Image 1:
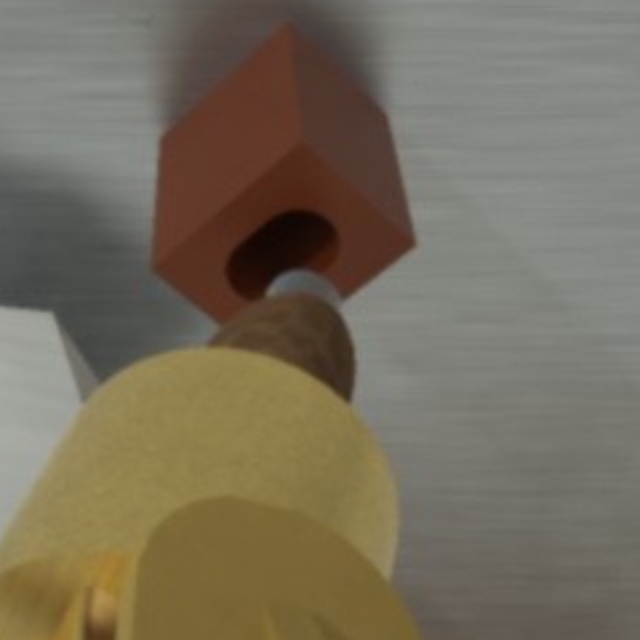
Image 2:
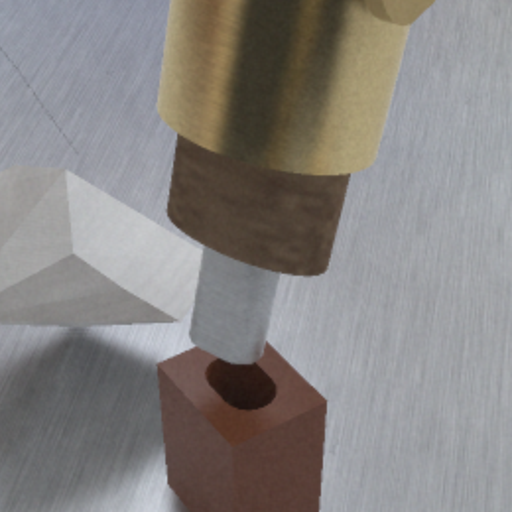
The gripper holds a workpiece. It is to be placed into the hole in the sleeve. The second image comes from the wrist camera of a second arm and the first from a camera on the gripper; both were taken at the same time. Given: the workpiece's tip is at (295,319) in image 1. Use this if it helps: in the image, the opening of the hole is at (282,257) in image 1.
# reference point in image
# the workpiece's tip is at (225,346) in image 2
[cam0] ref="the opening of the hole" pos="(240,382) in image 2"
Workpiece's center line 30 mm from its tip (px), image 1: (234,474)
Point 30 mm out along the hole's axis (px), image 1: (295,436)
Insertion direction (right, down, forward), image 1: [0.05, -0.56, 0.83]
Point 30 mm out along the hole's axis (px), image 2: (239,231)
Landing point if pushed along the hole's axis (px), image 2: (226,384)
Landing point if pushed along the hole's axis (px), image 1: (291,274)

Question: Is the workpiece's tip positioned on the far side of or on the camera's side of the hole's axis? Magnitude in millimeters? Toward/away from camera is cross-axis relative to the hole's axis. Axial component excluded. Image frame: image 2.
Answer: Camera's side, 0.6 mm

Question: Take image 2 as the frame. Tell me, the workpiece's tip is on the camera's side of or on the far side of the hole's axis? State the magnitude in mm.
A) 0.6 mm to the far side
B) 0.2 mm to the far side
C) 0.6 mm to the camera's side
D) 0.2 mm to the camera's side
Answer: C

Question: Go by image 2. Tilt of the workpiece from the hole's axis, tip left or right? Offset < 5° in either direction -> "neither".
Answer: Left

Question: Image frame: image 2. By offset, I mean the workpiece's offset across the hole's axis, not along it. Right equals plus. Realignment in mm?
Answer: 2.4 mm

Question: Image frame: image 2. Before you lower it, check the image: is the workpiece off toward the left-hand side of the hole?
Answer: Yes

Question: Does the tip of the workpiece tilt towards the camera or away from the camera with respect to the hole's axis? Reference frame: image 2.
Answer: Towards

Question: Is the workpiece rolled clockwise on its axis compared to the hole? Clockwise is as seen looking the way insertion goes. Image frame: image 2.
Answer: No

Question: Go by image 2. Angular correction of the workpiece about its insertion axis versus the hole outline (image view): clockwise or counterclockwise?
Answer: clockwise
